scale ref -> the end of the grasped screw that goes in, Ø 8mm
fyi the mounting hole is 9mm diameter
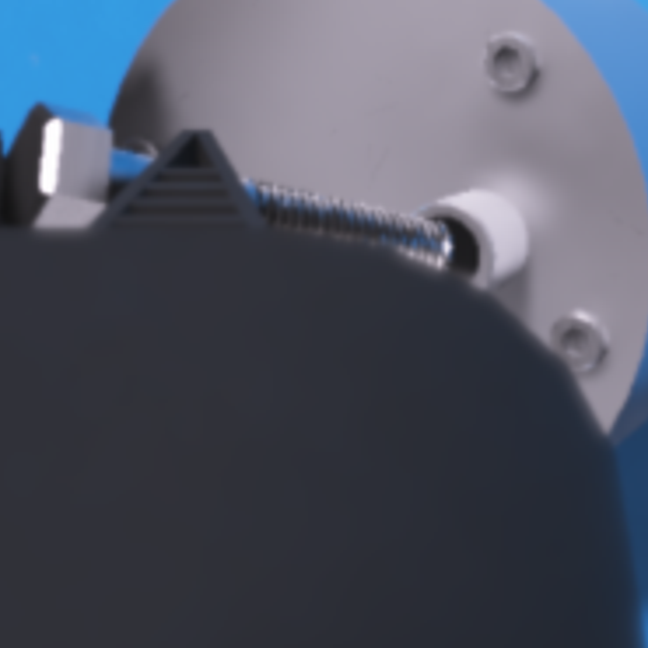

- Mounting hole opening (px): (445, 253)
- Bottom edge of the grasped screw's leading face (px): (431, 288)
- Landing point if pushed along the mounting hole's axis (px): (445, 251)
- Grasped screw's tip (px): (432, 255)
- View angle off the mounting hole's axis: 28°

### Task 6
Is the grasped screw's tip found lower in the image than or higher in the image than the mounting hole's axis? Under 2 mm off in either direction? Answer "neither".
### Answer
neither
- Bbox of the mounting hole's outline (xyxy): [410, 215, 480, 292]
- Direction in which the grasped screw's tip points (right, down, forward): [0.80, 0.18, 0.58]

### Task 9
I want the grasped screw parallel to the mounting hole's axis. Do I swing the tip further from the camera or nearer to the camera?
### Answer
Further

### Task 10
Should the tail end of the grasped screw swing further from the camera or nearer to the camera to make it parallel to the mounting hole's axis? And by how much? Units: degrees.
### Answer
Nearer, 24°

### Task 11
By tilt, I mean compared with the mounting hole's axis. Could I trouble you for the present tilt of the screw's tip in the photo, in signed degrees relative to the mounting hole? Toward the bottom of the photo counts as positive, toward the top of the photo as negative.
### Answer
+26°

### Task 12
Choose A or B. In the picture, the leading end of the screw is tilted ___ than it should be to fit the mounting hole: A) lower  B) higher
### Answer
A
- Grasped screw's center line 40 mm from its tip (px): (99, 186)
